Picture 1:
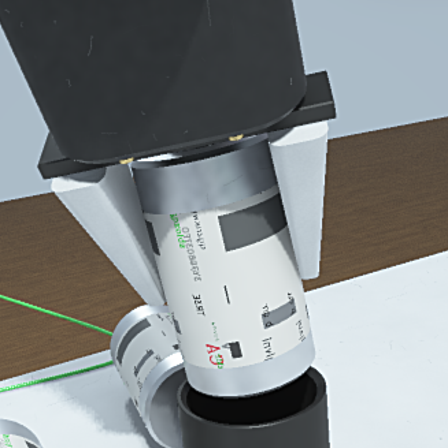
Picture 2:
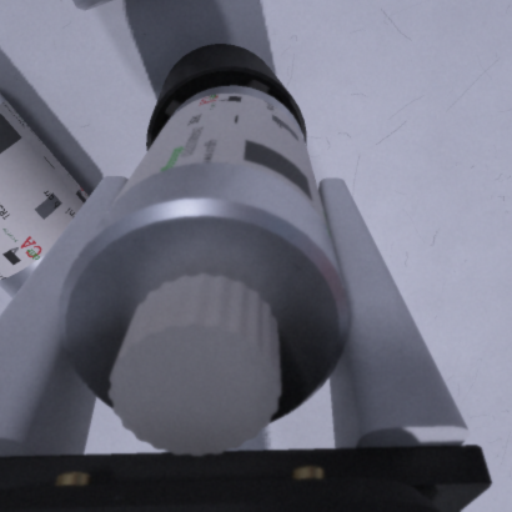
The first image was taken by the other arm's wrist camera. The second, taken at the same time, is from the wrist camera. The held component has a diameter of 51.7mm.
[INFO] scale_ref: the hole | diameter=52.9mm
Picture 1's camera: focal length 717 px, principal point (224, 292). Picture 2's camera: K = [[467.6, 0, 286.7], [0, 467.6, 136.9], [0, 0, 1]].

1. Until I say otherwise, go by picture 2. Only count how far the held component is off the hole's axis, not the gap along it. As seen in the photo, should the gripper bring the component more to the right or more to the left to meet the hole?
It should bring it more to the left.
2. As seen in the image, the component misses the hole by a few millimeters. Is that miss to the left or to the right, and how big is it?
To the right, 1.2 mm
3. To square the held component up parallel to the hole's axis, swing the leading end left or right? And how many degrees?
left, 7°
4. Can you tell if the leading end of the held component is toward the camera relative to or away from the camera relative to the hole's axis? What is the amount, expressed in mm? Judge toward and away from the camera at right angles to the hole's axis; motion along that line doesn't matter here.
away, 0.6 mm
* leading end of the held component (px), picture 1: (251, 366)
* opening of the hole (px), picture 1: (250, 387)
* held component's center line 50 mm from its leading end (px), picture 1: (224, 249)
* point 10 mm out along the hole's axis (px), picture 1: (248, 365)
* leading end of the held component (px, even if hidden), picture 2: (234, 155)
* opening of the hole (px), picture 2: (229, 145)
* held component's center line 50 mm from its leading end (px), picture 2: (223, 223)
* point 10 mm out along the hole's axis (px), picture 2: (230, 154)
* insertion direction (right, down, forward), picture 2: [-0.17, -0.31, 0.94]
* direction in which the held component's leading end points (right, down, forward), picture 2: [-0.05, -0.32, 0.95]
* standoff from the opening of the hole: 9.4 mm
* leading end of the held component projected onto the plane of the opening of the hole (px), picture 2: (232, 146)
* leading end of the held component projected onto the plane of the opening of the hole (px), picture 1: (254, 387)
